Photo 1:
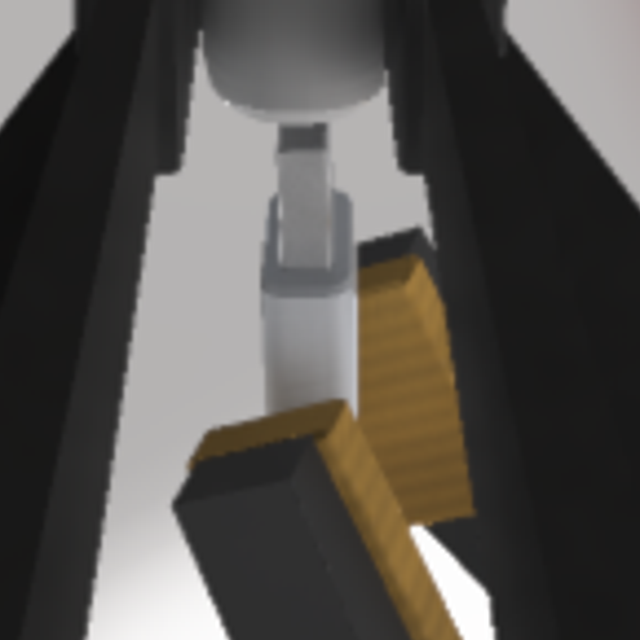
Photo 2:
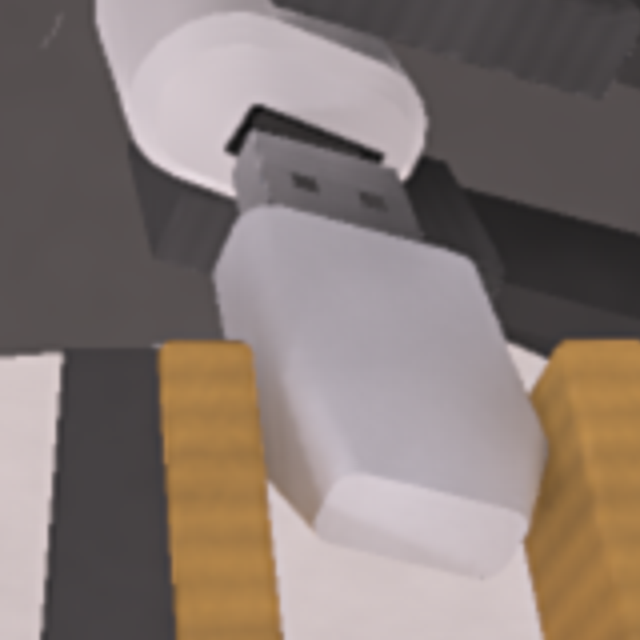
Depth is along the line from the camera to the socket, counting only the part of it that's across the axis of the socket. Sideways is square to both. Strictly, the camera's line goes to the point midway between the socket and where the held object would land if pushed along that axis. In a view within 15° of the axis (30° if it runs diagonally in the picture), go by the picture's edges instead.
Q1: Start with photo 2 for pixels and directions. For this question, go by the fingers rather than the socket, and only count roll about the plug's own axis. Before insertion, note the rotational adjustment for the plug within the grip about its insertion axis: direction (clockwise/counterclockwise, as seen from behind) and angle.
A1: Counterclockwise, 17°
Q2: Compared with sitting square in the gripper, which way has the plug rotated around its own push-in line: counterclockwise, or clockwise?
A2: It has rotated clockwise, by 17 degrees.
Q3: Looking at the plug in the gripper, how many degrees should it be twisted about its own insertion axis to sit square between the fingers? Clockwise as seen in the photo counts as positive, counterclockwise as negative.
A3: -17°
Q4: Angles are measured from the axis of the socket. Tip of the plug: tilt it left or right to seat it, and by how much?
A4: Left by 5°
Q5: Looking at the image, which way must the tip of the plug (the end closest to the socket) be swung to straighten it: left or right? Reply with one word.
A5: left
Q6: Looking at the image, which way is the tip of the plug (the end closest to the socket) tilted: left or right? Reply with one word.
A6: right
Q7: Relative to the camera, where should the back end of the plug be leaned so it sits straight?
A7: Away from the camera
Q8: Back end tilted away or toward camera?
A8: toward
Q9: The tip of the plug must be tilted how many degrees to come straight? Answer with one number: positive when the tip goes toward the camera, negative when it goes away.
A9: +3°
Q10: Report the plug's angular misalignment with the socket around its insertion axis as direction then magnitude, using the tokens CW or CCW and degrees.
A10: CCW 10
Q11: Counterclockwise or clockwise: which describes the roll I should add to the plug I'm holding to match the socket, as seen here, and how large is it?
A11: Clockwise, 10°.
